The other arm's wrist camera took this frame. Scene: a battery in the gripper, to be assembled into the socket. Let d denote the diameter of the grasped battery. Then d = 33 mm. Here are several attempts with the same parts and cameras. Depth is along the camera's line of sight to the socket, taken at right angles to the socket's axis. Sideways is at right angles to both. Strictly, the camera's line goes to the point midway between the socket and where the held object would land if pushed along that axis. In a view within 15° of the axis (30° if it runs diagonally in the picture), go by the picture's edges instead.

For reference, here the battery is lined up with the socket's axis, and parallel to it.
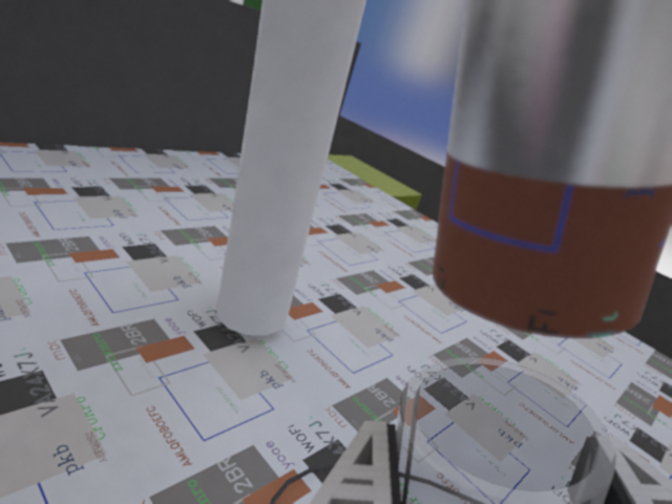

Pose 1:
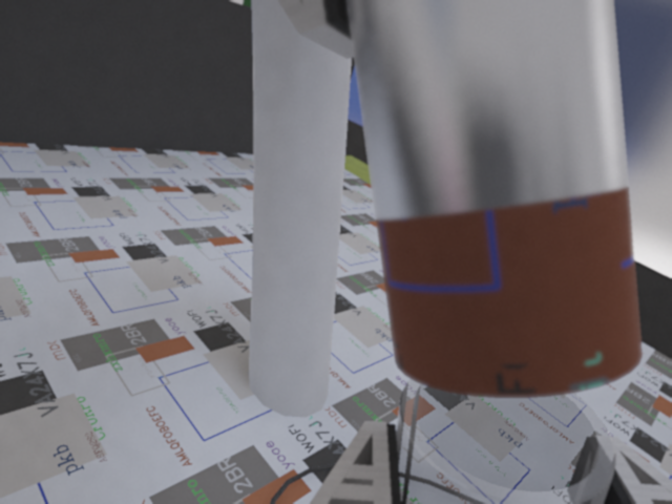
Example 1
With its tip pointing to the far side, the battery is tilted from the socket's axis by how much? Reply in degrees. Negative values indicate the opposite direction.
-12
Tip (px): (508, 351)
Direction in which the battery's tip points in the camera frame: [0.14, 0.99, 0.10]

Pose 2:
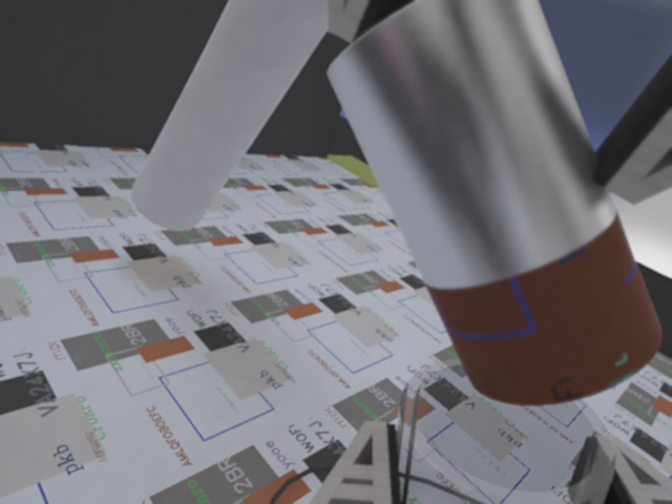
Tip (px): (556, 349)
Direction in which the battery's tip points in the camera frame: [0.44, 0.89, 0.16]

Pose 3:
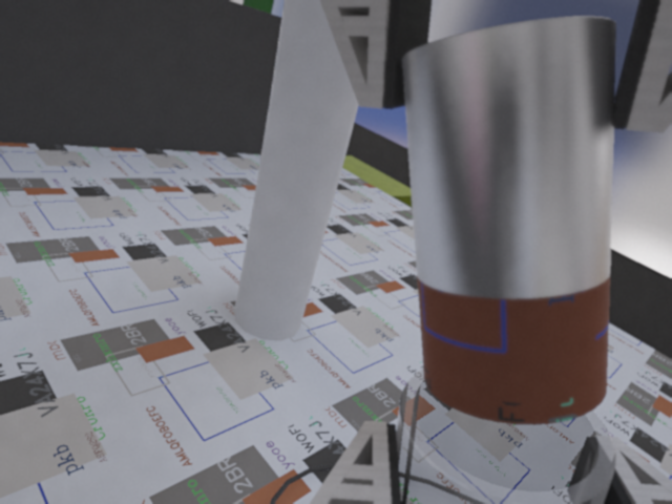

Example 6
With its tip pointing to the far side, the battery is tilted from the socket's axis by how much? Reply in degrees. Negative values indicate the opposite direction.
-6
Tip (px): (509, 377)
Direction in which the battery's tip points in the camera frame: [0.10, 0.97, 0.22]
